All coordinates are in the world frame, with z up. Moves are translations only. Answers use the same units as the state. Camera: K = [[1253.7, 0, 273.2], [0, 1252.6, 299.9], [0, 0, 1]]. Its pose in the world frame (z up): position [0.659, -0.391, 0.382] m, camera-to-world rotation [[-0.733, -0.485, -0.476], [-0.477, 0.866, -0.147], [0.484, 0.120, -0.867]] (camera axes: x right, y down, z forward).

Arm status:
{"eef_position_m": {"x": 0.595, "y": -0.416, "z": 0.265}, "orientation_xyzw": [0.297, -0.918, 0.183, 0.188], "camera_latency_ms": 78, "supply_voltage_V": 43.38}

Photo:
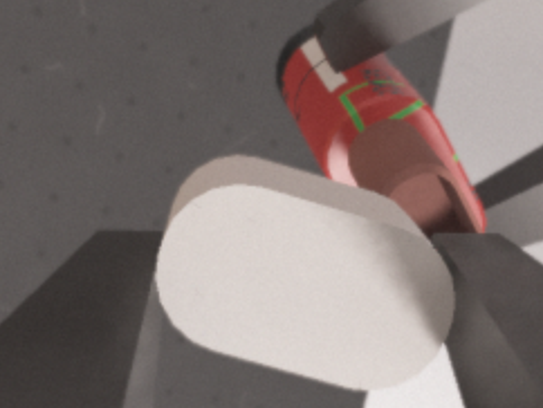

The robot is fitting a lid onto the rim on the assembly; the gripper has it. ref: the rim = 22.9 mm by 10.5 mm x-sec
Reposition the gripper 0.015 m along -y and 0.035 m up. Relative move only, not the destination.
{"x": 0.000, "y": -0.015, "z": 0.035}
